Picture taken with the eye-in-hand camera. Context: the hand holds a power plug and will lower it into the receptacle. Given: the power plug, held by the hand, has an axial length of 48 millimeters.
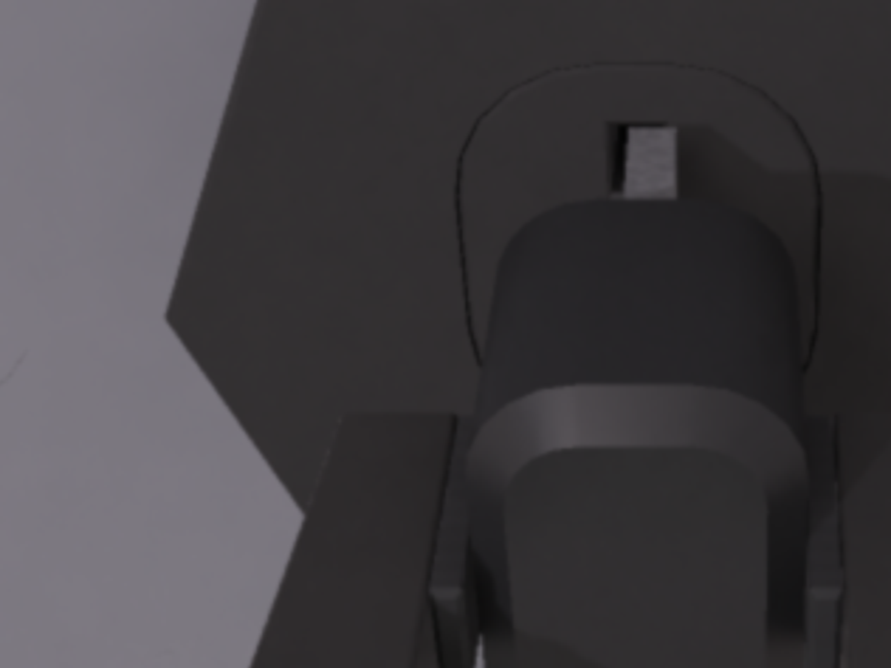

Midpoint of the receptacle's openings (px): (640,265)
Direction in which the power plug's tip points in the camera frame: [0.00, -0.62, 0.79]

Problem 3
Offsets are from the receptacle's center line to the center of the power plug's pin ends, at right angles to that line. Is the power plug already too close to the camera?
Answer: Yes

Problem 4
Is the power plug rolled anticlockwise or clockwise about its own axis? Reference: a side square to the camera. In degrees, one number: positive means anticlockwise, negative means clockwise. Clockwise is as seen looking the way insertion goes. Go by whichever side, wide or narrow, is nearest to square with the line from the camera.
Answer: 3

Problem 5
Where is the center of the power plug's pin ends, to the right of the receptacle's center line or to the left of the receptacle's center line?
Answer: Right
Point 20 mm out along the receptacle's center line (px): (632,394)
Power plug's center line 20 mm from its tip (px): (650,398)
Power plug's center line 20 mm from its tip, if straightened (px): (649,399)

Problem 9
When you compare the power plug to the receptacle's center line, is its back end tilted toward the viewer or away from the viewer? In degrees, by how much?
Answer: 0 degrees
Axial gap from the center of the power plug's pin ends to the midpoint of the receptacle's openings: 4.5 mm
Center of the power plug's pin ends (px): (656,266)

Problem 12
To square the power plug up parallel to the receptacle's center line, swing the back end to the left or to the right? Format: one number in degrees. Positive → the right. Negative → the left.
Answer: 0
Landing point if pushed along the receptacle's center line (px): (657,239)
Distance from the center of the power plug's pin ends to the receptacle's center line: 3.3 mm
